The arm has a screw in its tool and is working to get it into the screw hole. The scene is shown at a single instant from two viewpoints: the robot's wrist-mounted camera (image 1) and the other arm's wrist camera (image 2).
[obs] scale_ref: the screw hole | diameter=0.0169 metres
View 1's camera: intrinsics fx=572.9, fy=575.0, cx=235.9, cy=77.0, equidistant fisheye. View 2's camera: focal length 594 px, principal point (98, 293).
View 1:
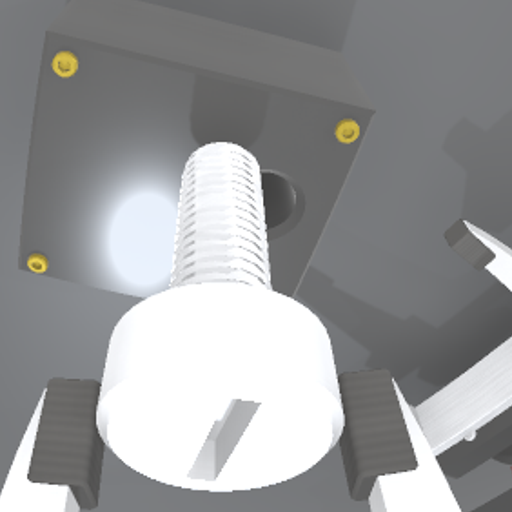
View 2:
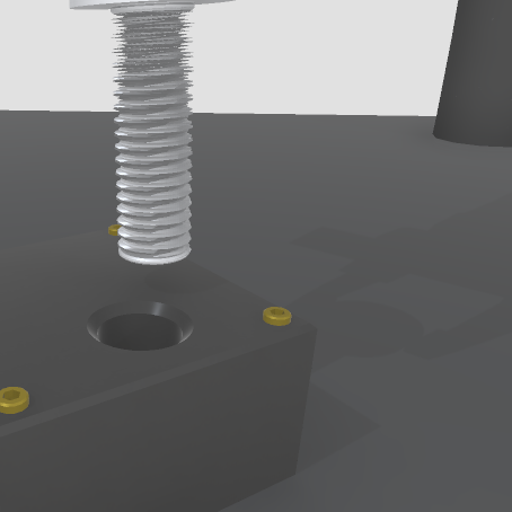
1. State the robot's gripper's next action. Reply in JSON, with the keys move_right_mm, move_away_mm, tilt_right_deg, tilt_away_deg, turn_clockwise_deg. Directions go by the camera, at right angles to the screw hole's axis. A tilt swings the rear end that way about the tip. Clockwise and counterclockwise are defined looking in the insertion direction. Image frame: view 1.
{"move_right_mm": 7.8, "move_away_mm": 15.6, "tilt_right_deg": 2, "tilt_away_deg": 0, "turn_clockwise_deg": 0}
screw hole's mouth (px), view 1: (261, 207)
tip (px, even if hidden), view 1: (221, 173)
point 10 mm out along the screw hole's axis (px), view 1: (264, 233)
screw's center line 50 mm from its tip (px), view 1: (220, 370)
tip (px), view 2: (154, 252)
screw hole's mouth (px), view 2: (139, 323)
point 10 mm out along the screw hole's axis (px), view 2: (140, 276)
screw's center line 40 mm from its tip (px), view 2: (152, 53)
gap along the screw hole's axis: 8 mm
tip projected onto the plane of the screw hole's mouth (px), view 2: (153, 287)
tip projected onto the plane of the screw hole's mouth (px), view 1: (220, 153)
